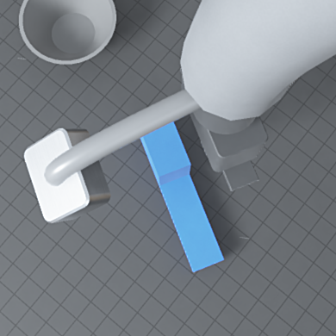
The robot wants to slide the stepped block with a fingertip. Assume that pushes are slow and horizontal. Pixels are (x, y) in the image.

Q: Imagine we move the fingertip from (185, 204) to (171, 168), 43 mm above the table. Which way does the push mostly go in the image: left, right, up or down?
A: up

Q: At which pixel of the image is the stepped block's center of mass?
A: (170, 168)

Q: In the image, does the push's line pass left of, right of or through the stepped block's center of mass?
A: Through it

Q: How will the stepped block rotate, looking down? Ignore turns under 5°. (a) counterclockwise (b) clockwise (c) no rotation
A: c
